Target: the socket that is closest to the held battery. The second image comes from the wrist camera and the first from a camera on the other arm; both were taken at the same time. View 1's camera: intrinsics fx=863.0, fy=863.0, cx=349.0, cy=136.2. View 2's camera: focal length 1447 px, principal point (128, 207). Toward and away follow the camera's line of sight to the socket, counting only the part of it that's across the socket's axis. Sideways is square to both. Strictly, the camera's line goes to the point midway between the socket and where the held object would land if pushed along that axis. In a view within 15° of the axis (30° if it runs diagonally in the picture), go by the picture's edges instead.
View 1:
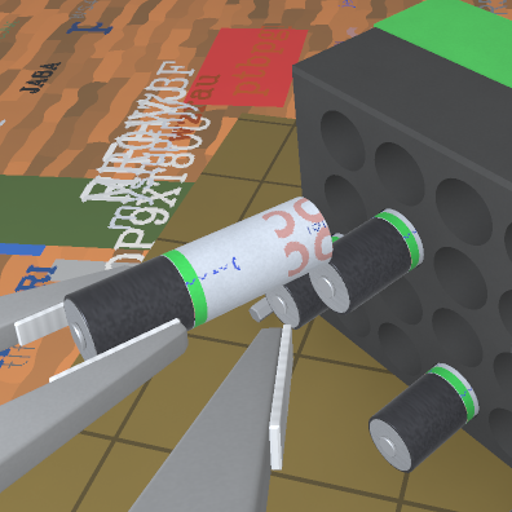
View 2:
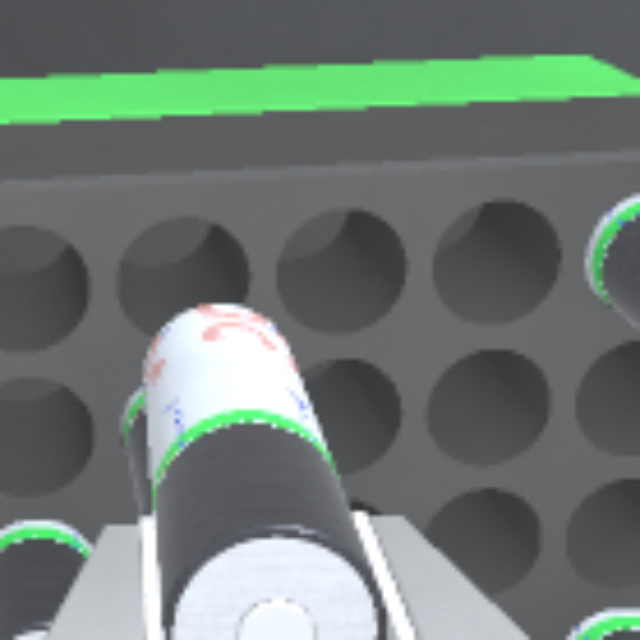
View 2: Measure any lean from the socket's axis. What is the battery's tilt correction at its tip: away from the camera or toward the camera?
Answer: The tip needs 5° toward the camera.
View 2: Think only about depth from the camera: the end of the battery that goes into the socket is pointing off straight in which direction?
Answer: Away from the camera
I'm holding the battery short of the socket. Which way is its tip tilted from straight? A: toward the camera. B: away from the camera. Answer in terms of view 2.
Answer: B
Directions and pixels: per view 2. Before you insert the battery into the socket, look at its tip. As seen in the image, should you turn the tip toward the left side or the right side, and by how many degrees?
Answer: The left side, 3 degrees
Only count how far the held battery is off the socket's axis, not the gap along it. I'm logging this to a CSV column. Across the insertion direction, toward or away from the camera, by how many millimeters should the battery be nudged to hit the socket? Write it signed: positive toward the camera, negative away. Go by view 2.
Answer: 1
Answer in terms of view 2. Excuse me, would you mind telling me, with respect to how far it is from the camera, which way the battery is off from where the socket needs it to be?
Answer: Too far from the camera
